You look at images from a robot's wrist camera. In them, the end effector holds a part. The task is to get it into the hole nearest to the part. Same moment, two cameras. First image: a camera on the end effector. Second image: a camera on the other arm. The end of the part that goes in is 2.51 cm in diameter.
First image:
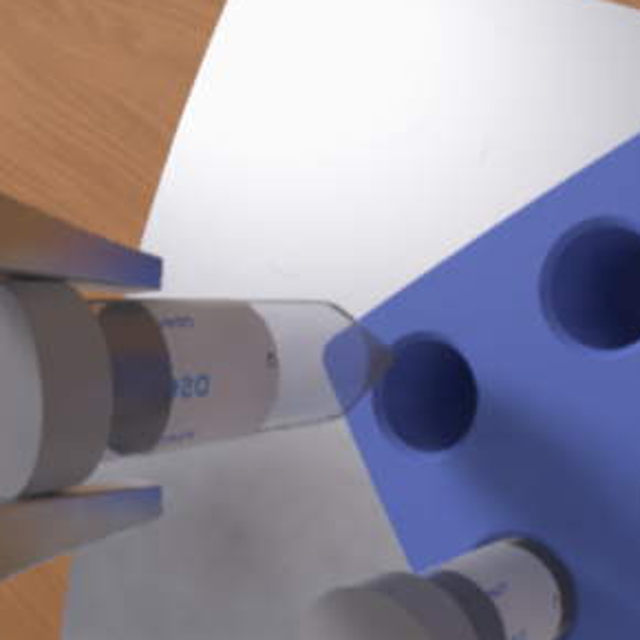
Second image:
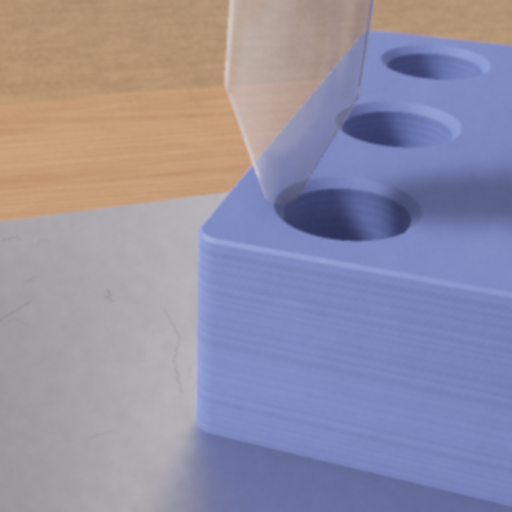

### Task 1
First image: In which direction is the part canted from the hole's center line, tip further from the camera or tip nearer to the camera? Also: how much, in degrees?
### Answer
0°
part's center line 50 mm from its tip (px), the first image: [222, 369]
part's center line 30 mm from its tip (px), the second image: [296, 46]
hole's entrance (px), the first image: [423, 396]
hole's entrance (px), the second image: [347, 207]
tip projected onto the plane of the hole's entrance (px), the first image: [387, 356]
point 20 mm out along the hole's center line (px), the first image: [370, 399]
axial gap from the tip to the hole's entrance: 2.1 mm

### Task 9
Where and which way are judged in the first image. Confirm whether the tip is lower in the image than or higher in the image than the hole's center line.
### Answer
higher

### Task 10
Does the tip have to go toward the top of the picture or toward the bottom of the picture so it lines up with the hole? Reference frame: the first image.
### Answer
down
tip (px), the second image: [280, 197]

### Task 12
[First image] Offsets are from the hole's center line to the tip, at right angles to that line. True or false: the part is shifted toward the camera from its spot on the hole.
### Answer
False

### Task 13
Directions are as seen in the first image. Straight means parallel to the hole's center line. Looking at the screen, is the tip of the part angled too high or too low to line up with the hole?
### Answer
Too high
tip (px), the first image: [381, 356]
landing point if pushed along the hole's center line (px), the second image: [280, 206]
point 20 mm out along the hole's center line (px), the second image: [357, 109]
